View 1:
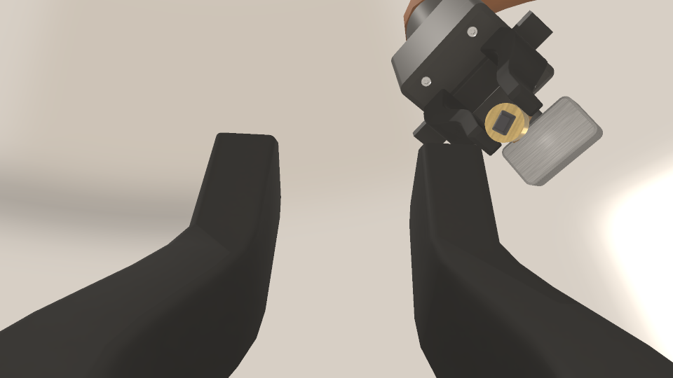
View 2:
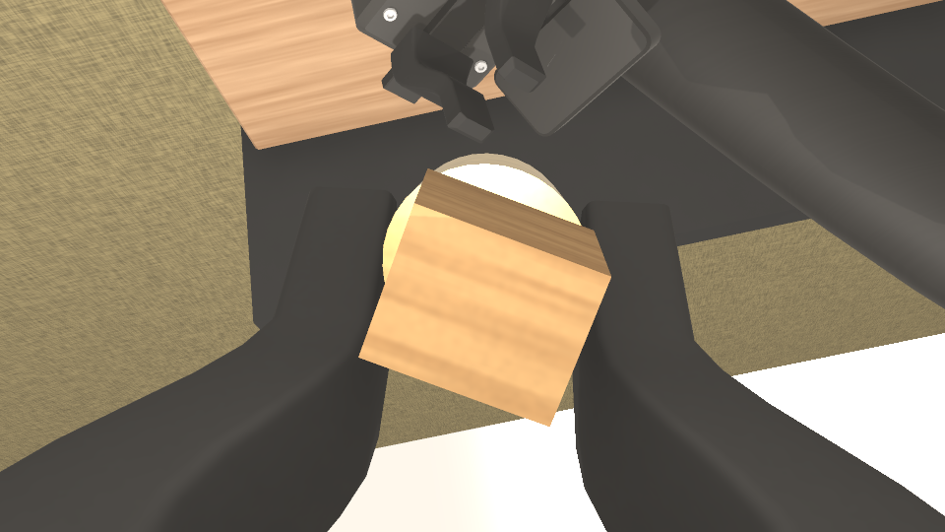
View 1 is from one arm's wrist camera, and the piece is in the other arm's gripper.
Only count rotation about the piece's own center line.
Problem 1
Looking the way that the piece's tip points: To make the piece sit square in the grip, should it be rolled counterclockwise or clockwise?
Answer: Counterclockwise

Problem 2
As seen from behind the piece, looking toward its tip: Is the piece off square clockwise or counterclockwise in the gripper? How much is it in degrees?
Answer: 18 deg clockwise

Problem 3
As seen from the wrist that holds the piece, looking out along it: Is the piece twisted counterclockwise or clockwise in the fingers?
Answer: Clockwise

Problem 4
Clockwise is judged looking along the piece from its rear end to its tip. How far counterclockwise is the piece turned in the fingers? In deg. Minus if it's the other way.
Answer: -18
